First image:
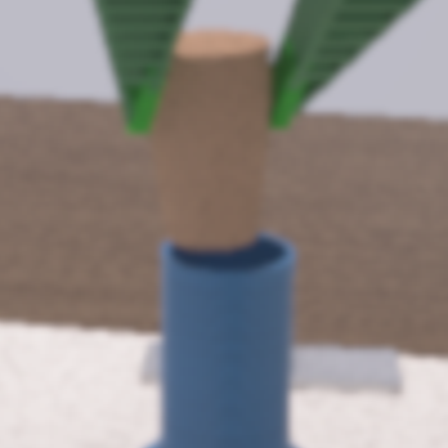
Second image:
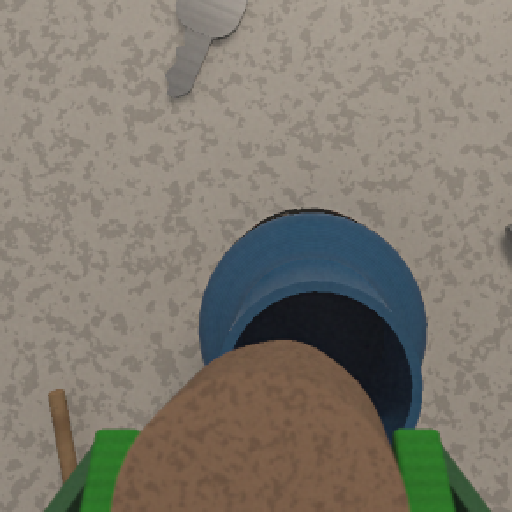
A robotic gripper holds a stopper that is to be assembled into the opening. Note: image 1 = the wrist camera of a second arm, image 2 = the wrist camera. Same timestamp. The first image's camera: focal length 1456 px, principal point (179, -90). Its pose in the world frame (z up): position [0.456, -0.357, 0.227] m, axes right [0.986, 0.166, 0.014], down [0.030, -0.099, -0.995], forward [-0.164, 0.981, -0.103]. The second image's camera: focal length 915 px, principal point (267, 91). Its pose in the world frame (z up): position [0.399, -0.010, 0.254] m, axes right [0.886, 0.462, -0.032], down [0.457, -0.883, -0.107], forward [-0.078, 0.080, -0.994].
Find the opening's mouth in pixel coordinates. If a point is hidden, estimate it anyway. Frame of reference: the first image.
(228, 250)
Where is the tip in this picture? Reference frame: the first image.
(211, 234)
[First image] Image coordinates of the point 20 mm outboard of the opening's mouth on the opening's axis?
(229, 165)
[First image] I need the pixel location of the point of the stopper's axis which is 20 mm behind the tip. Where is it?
(209, 148)
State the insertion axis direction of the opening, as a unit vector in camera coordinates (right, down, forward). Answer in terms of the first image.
[-0.01, 0.99, 0.10]
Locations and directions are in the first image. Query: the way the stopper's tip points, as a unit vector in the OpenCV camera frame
[0.02, 0.99, 0.11]
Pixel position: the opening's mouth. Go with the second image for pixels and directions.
(318, 385)
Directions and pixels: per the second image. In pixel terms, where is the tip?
(283, 413)
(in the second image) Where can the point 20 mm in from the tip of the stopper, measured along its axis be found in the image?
(274, 453)
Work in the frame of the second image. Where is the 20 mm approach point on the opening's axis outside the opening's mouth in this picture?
(322, 419)
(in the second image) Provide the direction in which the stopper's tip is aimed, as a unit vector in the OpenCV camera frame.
[0.07, 0.11, 0.99]
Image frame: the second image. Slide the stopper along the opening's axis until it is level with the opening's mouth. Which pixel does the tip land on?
(284, 405)
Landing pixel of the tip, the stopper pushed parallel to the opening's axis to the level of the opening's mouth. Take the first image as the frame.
(211, 256)
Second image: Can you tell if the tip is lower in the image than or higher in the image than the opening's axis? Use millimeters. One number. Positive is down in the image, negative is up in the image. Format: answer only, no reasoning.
+3
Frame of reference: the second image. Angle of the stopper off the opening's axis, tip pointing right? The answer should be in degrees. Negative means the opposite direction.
+2.2
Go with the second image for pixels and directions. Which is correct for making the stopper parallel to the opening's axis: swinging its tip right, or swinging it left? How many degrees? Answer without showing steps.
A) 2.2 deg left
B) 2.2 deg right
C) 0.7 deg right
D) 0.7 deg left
A
